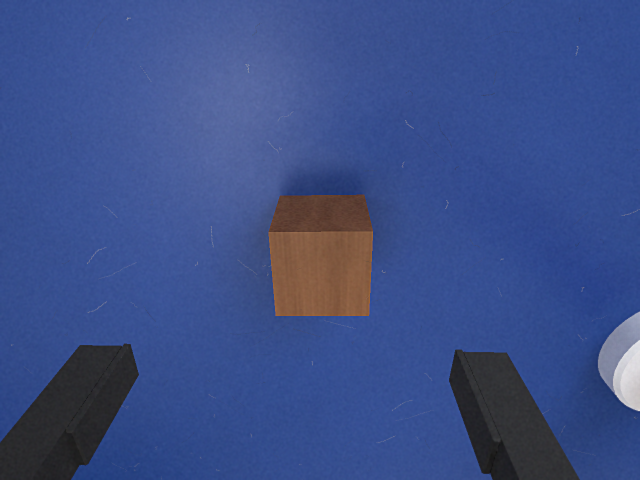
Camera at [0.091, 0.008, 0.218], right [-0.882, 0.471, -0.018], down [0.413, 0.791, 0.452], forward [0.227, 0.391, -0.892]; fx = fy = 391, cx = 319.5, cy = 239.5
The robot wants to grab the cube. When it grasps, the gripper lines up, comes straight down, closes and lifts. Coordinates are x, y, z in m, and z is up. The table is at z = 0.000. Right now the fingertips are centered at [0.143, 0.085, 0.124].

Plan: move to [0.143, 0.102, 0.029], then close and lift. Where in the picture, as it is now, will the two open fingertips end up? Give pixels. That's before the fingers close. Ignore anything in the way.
[230, 256] and [413, 259]

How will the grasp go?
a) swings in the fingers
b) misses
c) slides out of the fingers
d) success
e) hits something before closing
d

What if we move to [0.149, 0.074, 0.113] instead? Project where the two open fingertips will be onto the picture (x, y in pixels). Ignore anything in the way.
[114, 321] and [414, 326]

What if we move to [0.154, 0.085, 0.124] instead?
[109, 370] and [419, 376]
